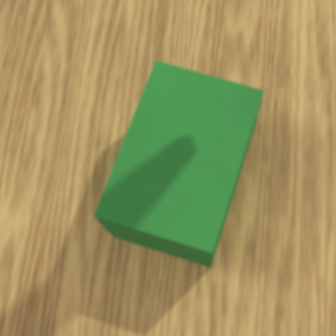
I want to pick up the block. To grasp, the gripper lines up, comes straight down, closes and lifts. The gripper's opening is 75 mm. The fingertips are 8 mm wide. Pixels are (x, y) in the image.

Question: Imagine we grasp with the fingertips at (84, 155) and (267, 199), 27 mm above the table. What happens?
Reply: It's held firmly, and lifts cleanly.
